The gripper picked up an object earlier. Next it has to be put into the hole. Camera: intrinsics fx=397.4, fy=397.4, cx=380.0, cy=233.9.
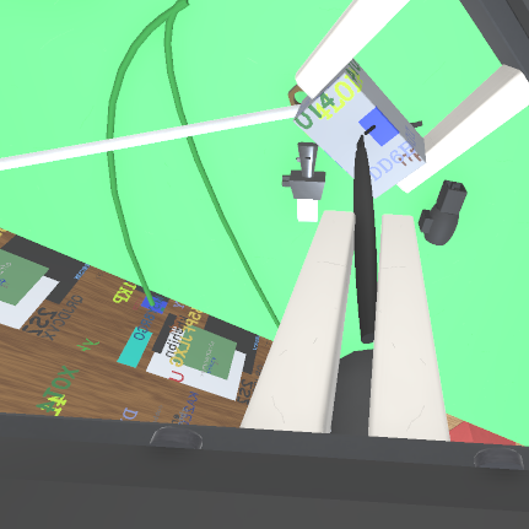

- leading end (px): [360, 139]
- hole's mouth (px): [369, 130]
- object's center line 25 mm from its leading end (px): [362, 198]
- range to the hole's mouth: 12.0 cm
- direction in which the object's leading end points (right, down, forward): [-0.06, -0.75, 0.66]
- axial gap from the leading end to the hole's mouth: 1 mm
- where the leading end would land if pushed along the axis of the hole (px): [360, 138]
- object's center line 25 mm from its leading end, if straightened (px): [352, 187]

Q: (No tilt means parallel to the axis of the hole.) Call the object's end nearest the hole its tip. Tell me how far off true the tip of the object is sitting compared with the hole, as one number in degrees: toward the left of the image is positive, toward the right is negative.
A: 6.7°

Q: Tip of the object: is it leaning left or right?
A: Left.

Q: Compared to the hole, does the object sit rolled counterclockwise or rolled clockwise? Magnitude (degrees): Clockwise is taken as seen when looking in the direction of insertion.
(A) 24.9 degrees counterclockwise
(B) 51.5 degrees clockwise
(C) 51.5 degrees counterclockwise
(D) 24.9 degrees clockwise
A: A

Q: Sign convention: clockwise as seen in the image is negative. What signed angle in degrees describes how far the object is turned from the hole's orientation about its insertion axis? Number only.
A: 24.9

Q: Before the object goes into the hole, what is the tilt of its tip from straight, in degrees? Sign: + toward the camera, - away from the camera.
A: +7.4°

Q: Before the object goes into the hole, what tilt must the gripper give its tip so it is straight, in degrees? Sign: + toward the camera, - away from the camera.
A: -7.4°

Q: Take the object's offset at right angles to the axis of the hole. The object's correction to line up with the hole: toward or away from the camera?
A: Toward

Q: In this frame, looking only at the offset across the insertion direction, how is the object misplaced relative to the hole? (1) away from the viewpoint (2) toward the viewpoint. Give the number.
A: 1

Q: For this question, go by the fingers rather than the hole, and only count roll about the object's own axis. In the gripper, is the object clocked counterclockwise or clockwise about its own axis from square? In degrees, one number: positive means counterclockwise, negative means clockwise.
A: -21.5
